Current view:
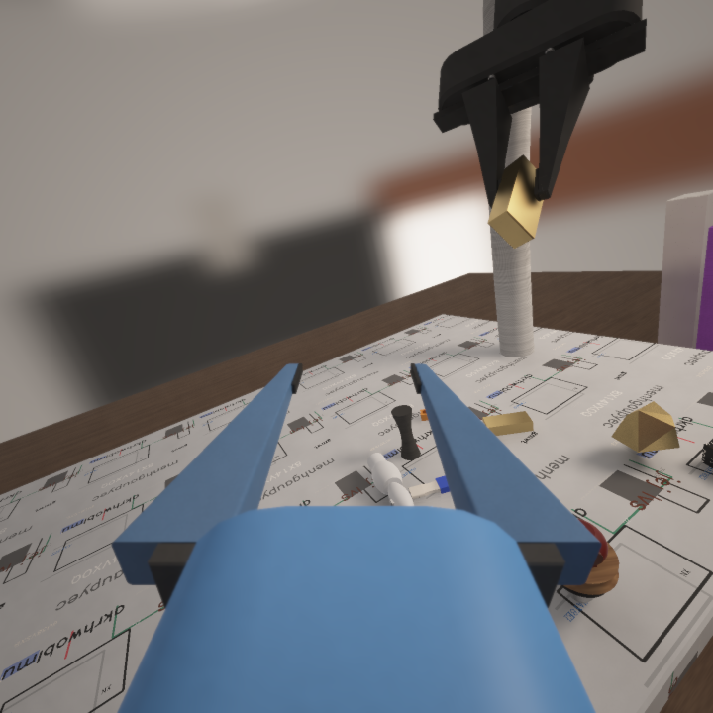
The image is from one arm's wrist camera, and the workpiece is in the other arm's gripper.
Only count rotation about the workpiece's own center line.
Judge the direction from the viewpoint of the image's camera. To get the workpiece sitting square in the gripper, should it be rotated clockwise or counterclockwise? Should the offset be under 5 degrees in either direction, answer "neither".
Clockwise
